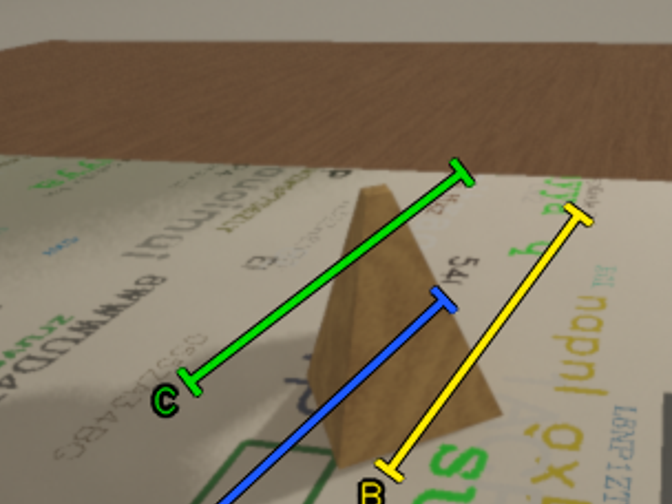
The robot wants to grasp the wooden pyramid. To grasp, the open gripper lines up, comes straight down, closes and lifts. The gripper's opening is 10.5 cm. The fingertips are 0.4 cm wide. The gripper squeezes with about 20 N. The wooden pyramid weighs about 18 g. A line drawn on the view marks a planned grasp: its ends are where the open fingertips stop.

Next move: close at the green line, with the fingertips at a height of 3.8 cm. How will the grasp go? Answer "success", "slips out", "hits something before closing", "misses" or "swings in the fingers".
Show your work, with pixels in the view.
Open fingertips: [189, 382] and [462, 172]
Way in: clear.
The fingers overlap it by 1.5 cm from their tips.
They meet a corner or a slope.
That's too steep for friction to hold.
Answer: slips out
